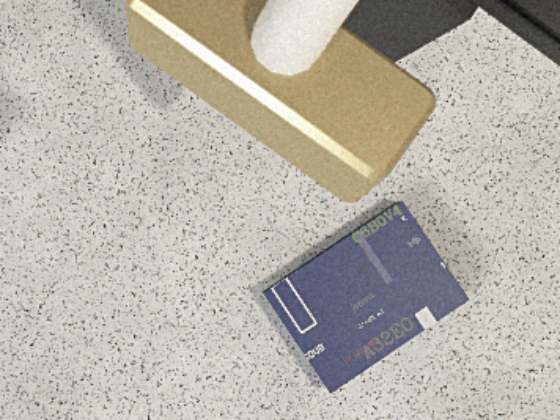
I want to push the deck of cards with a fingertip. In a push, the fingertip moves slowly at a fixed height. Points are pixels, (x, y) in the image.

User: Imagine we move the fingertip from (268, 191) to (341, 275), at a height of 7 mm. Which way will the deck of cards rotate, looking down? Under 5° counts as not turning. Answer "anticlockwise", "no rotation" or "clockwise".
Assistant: no rotation
